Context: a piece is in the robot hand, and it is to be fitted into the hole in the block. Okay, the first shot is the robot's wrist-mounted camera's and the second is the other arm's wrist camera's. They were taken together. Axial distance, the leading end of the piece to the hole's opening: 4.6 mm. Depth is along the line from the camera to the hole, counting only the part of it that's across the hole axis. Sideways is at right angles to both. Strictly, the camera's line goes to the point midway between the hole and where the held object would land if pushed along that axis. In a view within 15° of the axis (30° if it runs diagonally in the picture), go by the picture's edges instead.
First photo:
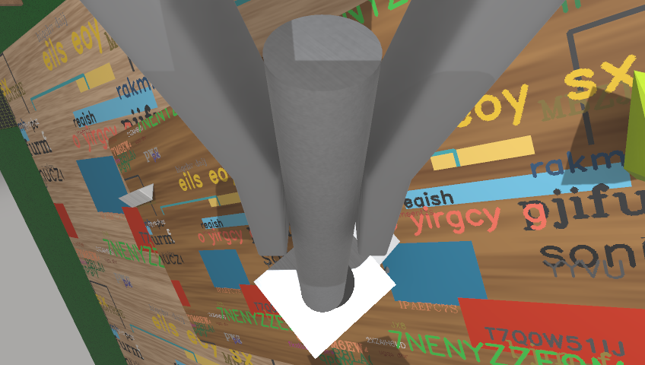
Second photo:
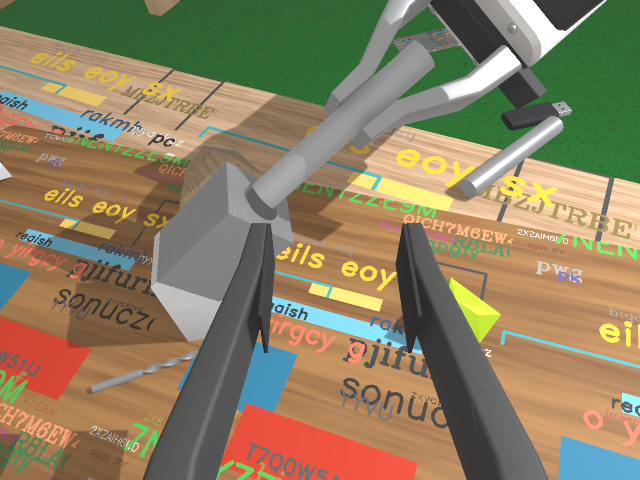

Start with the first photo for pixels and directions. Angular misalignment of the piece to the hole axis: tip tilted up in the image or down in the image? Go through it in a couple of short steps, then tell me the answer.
Tip at (322, 290)
50 mm back along its center line: (322, 223)
If it were straight, that would be at (326, 312)
The difference has a component of 88.4 px up in the image
At about 4.7 px/mm, that's 88.4 / 4.7 = 18.8 mm
Its rear end leans asin(18.8 / 50) = 22° that way, so its tip points down in the image
=> Down
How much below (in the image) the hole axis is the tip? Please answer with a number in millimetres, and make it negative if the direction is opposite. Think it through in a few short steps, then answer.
Tip at (322, 290), hole at (328, 282)
Gap along the axis ≈ 4.6 mm
Pushed straight in, it lands at (322, 289)
Its miss has a component of 7.0 px down in the image
Scale that way ≈ 2.93 px/mm
Offset = 7.0 / 2.93 = 2.4 mm
=> 2.4
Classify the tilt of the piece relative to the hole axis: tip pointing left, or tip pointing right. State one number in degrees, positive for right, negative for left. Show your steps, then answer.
Tip at (322, 290)
50 mm back along its center line: (322, 223)
If it were straight, that would be at (326, 312)
The difference has a component of 3.9 px left
At about 4.58 px/mm, that's 3.9 / 4.58 = 0.9 mm
Its rear end leans asin(0.9 / 50) = 1° that way, so its tip points right
=> 1
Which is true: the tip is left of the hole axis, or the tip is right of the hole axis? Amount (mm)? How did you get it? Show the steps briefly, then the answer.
Tip at (322, 290), hole at (328, 282)
Gap along the axis ≈ 4.6 mm
Pushed straight in, it lands at (322, 289)
Its miss has a component of 6.5 px left
Scale that way ≈ 2.83 px/mm
Offset = 6.5 / 2.83 = 2.3 mm
=> Left, 2.3 mm
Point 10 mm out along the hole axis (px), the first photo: (329, 284)
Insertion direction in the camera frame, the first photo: [-0.02, 0.19, 0.98]
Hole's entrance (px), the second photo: (262, 204)
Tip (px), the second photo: (262, 196)
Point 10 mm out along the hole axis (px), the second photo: (275, 192)
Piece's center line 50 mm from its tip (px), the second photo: (343, 124)
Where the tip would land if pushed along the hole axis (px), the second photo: (256, 202)
